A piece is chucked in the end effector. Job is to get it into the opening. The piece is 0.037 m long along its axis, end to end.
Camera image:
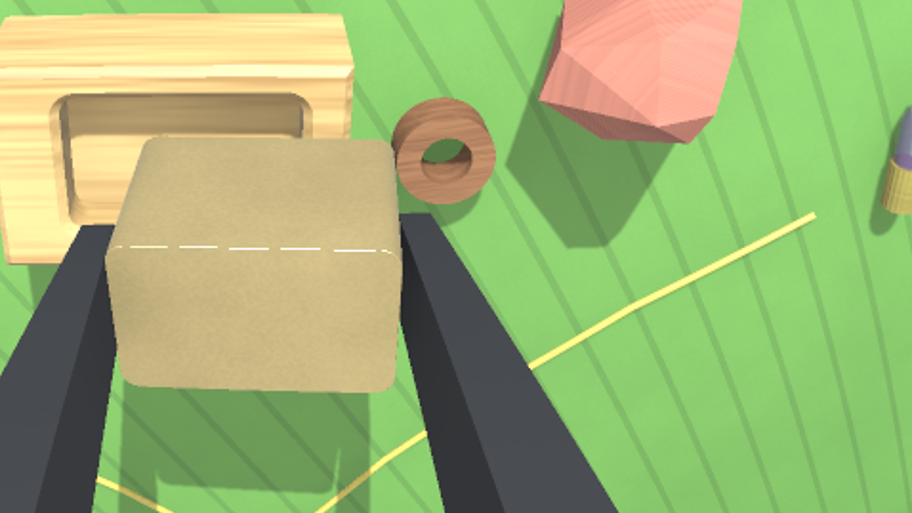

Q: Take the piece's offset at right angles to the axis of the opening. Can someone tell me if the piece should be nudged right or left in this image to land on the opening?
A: It should be nudged left.
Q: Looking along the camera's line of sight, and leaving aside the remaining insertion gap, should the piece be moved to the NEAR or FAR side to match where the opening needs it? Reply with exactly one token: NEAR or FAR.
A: NEAR
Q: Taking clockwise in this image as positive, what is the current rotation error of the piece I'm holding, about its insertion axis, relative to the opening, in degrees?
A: -2°
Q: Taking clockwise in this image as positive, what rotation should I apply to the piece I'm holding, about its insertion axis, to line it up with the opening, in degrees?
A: +2°
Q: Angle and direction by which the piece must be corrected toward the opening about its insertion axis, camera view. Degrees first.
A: 2° clockwise
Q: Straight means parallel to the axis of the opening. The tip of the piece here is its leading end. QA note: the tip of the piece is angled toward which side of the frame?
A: Right
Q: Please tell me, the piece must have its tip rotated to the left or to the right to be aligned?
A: To the left.
